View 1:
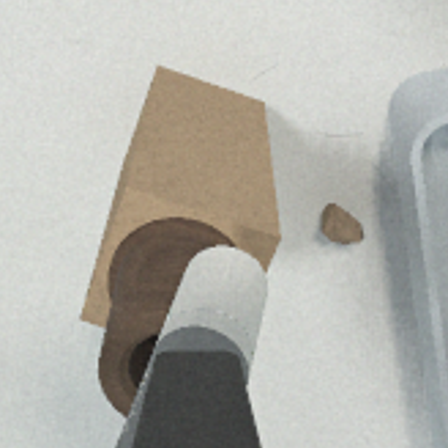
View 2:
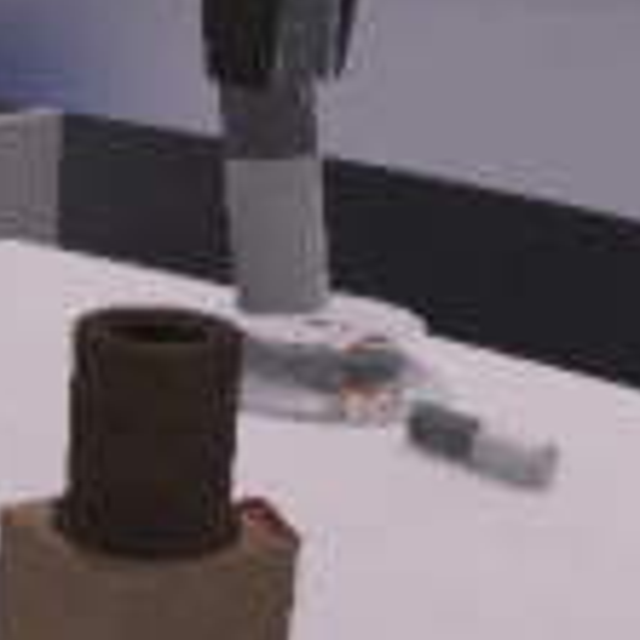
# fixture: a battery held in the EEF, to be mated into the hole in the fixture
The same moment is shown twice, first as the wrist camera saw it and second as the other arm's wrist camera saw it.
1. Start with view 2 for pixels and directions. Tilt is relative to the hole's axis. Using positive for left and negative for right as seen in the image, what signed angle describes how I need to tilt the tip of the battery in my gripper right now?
8°

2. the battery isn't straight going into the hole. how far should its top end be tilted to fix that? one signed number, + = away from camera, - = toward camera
-5°

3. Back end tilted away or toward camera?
away

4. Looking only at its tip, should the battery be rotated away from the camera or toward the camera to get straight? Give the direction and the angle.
Away from the camera, 5°

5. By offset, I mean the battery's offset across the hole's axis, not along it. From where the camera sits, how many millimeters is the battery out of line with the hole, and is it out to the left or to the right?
19 mm, to the right

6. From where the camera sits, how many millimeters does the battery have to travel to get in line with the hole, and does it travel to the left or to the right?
19 mm, to the left

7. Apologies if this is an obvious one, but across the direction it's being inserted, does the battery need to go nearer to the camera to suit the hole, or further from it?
nearer
